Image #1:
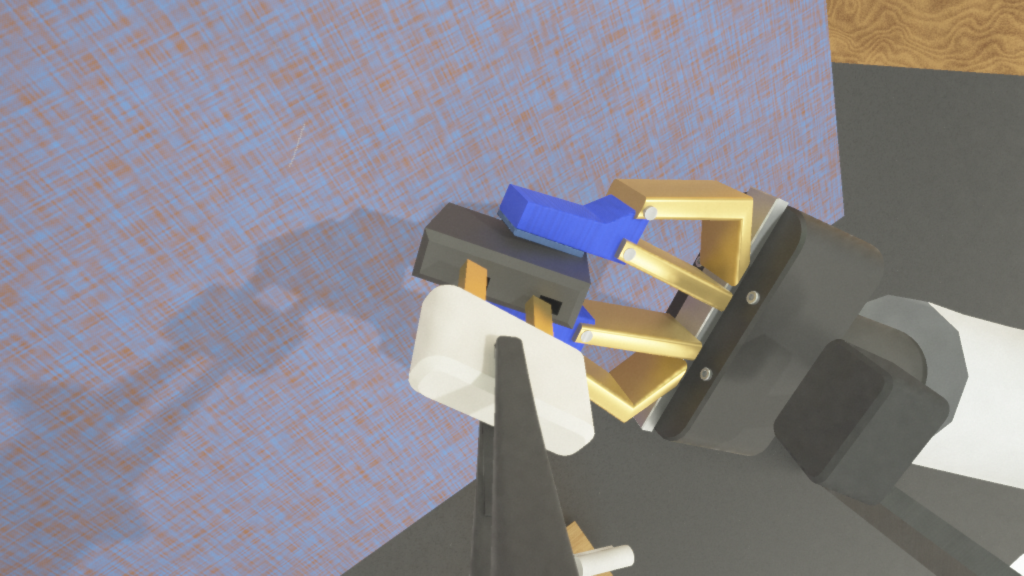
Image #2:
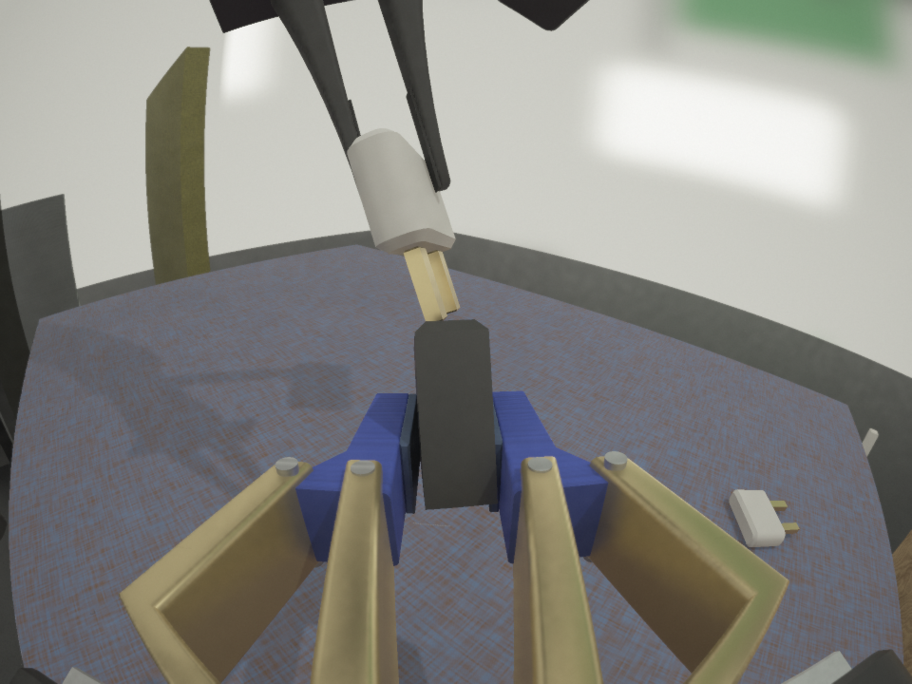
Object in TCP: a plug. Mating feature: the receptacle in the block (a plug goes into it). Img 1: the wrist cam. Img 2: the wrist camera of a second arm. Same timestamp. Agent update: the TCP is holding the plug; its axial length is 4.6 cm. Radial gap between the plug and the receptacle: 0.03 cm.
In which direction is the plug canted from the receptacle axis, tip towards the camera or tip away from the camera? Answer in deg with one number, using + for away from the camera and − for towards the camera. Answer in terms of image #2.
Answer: 12
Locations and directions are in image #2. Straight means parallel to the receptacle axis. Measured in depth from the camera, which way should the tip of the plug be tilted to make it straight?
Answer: Toward the camera
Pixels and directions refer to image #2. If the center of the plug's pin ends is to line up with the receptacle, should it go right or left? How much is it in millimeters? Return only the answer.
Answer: 3 mm left
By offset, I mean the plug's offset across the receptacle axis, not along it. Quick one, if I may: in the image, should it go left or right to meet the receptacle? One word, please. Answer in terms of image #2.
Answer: left
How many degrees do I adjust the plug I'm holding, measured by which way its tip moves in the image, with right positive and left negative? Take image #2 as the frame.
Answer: -15°
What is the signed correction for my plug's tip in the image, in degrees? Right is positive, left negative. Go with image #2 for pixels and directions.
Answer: -15°
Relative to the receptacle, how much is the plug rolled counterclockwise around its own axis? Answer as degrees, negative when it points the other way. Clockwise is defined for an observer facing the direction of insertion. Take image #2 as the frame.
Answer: -17
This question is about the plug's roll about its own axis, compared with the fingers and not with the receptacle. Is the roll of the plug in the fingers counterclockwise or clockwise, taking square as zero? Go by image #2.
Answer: Clockwise
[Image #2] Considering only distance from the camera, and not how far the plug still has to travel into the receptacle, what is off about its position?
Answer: It is too far from the camera
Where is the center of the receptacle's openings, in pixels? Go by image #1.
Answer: (513, 293)
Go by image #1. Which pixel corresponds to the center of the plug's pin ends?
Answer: (506, 286)
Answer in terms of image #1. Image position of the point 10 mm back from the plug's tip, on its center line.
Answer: (506, 309)
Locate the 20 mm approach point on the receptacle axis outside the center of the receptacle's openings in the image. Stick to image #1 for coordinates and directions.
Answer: (506, 320)
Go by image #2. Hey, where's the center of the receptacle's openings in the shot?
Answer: (436, 330)
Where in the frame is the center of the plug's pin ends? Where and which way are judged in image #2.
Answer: (445, 316)
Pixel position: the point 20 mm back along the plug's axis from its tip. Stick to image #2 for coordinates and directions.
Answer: (422, 244)
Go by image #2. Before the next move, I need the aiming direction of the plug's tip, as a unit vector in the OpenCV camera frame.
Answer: [0.31, 0.94, 0.13]
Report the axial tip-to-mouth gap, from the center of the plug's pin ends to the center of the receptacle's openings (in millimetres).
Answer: 4
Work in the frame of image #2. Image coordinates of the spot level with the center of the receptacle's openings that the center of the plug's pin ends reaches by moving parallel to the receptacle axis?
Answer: (446, 330)
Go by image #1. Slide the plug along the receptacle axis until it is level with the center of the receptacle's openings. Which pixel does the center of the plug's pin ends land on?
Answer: (507, 281)
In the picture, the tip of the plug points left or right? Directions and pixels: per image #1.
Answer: left
